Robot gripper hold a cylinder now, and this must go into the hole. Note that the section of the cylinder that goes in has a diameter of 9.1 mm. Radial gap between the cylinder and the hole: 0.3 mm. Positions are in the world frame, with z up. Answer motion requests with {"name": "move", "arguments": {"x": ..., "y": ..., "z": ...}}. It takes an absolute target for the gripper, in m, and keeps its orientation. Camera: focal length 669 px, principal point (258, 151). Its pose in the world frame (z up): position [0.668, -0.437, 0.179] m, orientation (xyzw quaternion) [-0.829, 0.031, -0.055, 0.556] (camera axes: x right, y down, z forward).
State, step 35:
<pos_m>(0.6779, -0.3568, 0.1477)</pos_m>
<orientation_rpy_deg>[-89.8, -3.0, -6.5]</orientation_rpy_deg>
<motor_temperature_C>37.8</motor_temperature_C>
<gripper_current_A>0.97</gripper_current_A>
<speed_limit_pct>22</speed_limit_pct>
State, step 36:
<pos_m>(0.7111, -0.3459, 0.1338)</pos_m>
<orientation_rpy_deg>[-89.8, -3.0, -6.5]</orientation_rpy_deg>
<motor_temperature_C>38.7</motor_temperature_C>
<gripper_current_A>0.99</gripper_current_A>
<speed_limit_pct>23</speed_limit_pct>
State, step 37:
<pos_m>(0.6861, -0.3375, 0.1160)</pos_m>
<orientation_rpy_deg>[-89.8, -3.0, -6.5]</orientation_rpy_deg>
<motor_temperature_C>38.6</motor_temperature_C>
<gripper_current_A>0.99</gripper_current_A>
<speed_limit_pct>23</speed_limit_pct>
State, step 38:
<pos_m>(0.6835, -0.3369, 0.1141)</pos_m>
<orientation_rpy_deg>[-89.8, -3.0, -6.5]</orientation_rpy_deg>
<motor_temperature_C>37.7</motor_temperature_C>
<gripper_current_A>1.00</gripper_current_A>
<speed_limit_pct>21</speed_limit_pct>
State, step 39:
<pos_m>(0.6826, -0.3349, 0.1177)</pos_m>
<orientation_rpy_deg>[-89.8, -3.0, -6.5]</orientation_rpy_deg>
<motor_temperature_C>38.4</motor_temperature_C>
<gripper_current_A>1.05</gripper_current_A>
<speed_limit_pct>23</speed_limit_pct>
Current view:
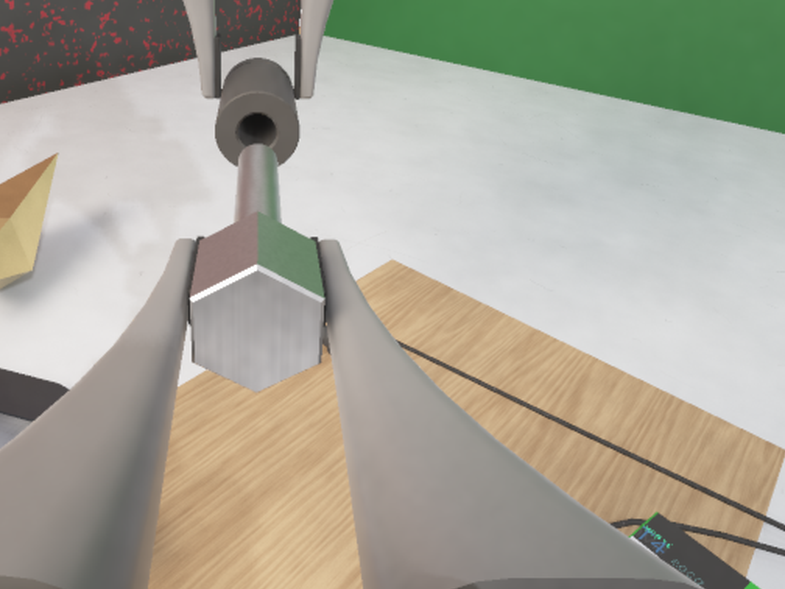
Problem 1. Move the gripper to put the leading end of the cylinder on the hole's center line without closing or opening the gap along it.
{"name": "move", "arguments": {"x": 0.6823, "y": -0.3348, "z": 0.1198}}
